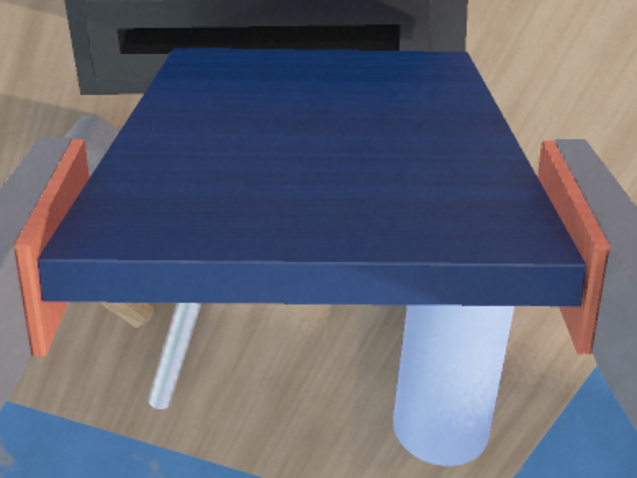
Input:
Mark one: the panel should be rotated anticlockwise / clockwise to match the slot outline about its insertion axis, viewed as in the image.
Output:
anticlockwise
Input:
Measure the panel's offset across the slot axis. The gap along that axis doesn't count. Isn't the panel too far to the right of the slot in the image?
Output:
Yes
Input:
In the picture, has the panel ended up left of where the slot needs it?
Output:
No
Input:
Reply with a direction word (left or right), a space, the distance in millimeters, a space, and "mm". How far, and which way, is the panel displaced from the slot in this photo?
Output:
right 13.0 mm
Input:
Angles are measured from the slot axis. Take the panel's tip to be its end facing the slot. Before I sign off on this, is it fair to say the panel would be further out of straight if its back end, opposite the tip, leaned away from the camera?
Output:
No
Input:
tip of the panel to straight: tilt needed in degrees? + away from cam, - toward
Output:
-9°
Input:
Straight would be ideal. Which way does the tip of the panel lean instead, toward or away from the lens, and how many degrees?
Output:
Away from the lens, 9°
